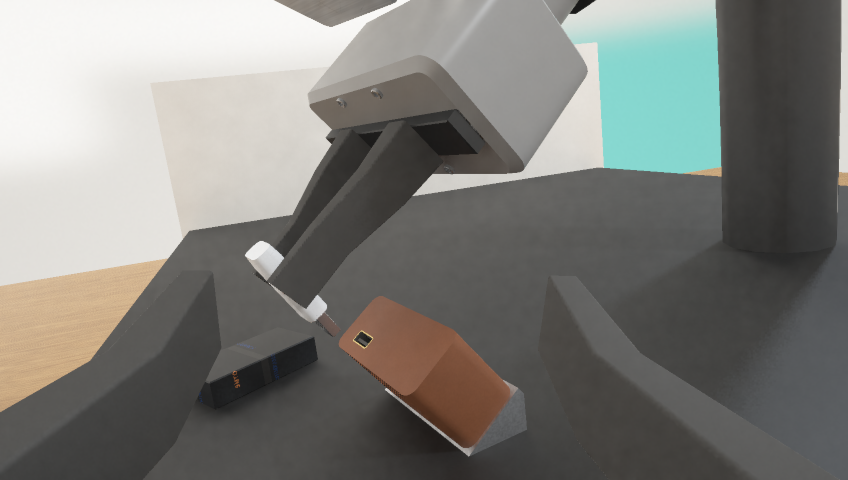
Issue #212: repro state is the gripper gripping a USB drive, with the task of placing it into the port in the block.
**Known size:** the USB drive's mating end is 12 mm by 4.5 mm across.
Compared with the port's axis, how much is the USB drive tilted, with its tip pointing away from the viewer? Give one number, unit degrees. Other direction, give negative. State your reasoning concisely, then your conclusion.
Tip at (331, 329)
30 mm back along its center line: (286, 281)
If it were straight, that would be at (280, 285)
The difference has a component of 1.2 px toward the viewer
At about 0.84 px/mm, that's 1.2 / 0.84 = 1.4 mm
Its rear end leans asin(1.4 / 30) = 3° that way, so its tip points away from the viewer
Final answer: 3
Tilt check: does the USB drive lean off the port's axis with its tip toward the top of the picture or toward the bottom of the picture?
down
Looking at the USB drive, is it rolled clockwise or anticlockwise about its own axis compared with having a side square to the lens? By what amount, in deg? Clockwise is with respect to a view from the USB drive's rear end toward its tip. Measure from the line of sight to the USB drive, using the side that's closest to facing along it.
7° anticlockwise
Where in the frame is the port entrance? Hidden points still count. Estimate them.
(363, 339)
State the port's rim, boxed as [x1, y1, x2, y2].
[353, 331, 373, 348]
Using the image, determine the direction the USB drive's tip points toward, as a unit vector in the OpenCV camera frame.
[0.52, 0.72, 0.46]
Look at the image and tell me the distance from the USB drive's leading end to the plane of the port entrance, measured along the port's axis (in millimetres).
14.4
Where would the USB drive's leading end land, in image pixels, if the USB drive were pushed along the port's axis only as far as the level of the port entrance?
(354, 349)
